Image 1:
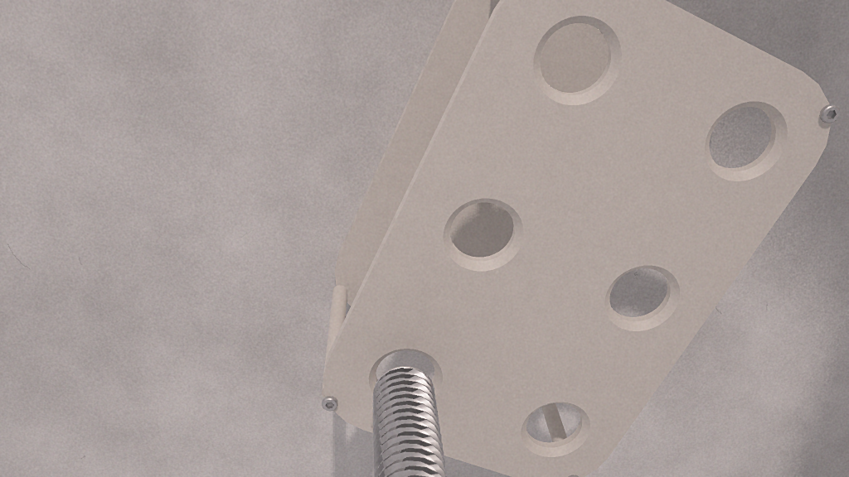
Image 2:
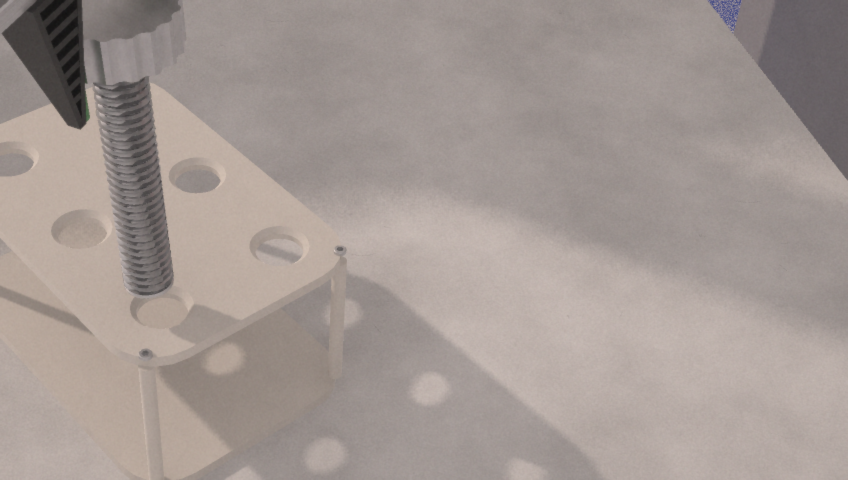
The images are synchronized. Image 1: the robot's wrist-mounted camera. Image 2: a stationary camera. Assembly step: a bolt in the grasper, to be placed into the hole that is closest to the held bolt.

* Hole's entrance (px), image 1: (405, 379)
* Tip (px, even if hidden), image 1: (403, 390)
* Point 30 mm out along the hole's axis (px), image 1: (410, 457)
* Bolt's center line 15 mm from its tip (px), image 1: (406, 426)
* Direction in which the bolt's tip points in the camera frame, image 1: [-0.08, -0.38, 0.92]
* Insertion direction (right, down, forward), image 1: [-0.07, -0.43, 0.90]
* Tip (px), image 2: (149, 283)
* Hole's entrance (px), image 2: (162, 306)
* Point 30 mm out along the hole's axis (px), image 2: (156, 236)
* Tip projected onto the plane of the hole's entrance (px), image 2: (151, 304)
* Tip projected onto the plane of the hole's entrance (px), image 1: (402, 369)

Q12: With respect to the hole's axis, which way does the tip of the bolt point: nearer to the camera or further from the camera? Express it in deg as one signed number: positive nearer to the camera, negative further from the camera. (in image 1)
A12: -4

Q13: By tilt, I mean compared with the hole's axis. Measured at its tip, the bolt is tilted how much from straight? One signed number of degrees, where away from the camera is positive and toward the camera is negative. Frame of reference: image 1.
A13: +4°

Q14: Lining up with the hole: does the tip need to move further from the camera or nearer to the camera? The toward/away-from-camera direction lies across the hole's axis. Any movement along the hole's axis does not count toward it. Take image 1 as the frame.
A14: Further

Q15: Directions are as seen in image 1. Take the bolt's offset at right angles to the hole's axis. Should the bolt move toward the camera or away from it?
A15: away
